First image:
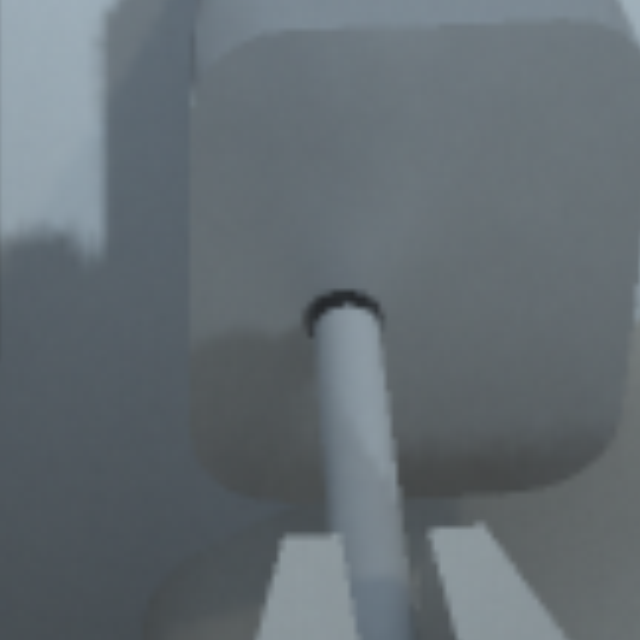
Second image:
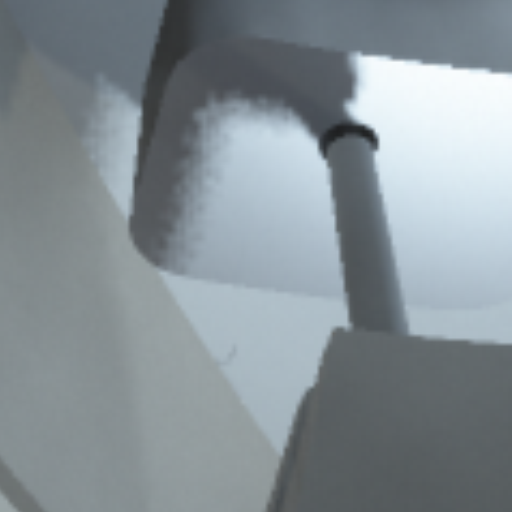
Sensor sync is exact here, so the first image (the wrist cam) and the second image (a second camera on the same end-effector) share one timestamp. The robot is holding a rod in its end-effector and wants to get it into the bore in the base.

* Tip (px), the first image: (346, 330)
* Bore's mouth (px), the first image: (342, 321)
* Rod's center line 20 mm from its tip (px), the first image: (363, 504)
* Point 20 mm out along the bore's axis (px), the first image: (357, 492)
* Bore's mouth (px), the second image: (348, 145)
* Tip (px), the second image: (349, 153)
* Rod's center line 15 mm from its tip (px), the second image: (365, 245)
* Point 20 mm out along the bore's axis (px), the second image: (370, 268)
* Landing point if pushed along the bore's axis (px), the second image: (348, 146)
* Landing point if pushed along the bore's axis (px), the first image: (345, 320)
